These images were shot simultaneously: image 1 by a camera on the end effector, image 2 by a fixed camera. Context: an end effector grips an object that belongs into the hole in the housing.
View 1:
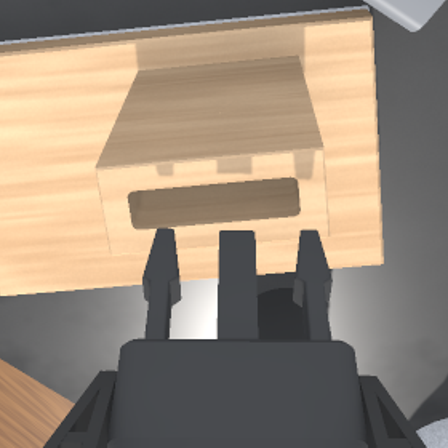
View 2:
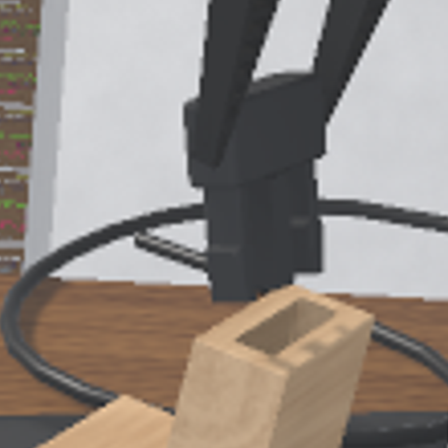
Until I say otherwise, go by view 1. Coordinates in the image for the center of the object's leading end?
[237, 242]
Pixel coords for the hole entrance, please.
[214, 203]
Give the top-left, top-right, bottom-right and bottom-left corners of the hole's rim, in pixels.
[126, 191], [297, 176], [301, 216], [132, 230]
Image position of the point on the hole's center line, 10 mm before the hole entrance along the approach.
[212, 231]
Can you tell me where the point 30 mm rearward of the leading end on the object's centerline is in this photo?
[237, 408]
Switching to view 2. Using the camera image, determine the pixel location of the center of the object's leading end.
[268, 286]
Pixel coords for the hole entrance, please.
[287, 326]
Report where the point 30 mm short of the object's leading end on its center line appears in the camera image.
[256, 127]
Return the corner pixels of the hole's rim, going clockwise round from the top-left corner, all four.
[232, 340], [301, 296], [340, 312], [272, 356]
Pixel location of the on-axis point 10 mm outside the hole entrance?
[300, 277]
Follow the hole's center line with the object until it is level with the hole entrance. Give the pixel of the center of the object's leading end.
[259, 323]
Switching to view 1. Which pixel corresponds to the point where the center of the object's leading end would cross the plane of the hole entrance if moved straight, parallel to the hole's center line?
[237, 221]
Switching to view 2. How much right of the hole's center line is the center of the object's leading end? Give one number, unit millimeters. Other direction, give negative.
-5.2
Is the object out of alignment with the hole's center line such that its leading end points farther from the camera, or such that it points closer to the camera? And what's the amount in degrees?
closer, 8°
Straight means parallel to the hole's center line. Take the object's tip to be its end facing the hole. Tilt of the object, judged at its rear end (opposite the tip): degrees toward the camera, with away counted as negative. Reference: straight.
-8°
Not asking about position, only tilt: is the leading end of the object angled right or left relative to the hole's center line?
right
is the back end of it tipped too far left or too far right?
left
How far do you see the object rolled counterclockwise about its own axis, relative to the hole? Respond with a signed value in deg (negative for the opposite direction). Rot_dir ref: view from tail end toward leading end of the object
-6
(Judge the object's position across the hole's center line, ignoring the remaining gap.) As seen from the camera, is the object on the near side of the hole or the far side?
near
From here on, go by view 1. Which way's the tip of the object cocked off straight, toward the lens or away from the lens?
Toward
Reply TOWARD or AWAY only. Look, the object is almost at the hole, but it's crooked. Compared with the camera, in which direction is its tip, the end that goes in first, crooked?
TOWARD
